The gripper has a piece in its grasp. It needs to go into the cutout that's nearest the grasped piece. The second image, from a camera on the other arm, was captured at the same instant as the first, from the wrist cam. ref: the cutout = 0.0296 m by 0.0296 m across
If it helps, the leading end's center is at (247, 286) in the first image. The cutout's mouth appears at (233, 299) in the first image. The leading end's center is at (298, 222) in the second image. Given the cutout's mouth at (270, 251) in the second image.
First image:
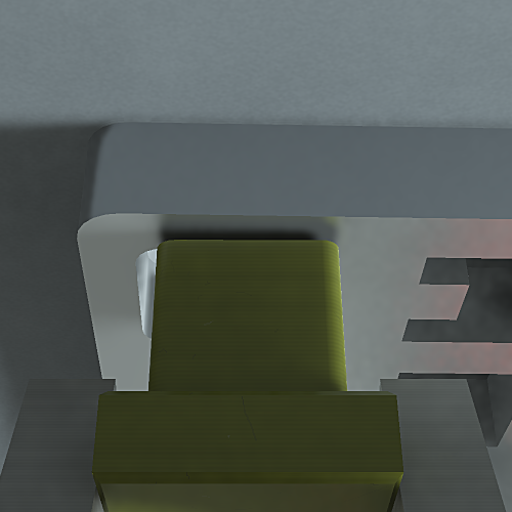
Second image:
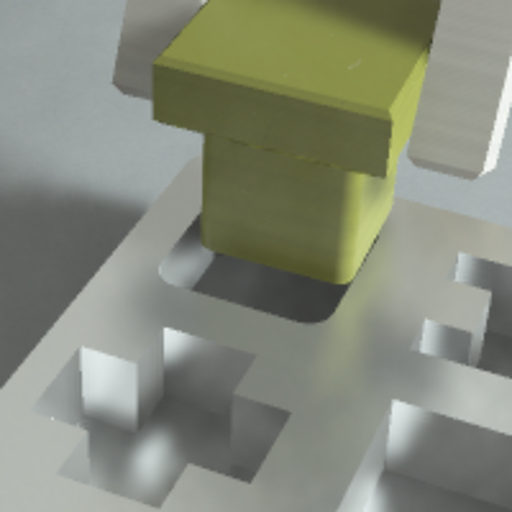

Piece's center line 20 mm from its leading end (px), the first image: (247, 413)
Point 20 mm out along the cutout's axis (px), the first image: (232, 422)
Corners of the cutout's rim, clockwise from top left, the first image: (134, 248), (336, 251), (320, 344), (143, 342)
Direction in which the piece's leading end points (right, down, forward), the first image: [0.00, -0.78, 0.63]
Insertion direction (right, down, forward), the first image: [0.00, -0.78, 0.63]
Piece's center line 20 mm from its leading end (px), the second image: (306, 119)
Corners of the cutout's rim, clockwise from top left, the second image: (223, 181), (385, 226), (323, 329), (149, 278)
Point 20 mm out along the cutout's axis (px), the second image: (276, 148)
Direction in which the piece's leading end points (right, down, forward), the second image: [-0.06, 0.76, 0.65]
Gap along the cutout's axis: 1.7 mm
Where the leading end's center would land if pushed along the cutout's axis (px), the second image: (298, 230)
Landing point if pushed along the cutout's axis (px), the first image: (247, 276)

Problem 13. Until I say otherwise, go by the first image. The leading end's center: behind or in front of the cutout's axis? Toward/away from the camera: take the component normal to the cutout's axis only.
In front

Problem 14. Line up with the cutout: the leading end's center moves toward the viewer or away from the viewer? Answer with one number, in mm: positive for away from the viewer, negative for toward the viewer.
7.1

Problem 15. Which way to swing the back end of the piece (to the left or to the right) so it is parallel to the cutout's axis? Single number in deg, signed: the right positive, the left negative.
0
